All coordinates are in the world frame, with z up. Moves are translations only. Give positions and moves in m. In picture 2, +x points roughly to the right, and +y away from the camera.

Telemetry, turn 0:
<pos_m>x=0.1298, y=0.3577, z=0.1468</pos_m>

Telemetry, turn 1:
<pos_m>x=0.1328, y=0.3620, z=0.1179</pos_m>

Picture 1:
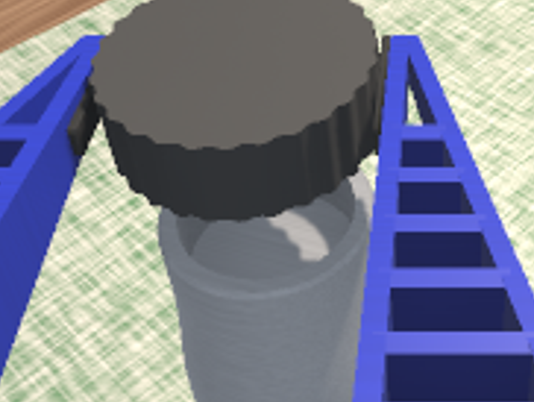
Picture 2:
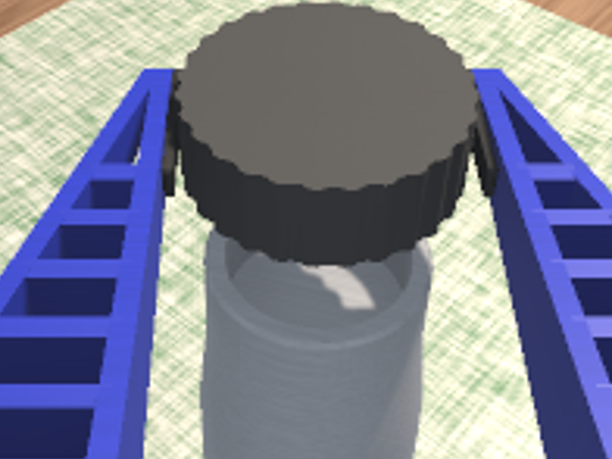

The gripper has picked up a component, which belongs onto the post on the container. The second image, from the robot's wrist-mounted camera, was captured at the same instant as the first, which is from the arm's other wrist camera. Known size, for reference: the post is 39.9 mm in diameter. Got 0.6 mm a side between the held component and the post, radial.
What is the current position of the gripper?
x=0.1328, y=0.3620, z=0.1179

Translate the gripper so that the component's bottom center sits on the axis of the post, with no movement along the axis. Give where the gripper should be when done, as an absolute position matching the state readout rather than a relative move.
x=0.1330, y=0.3621, z=0.1179

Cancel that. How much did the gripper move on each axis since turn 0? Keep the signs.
x=0.0030, y=0.0043, z=-0.0289
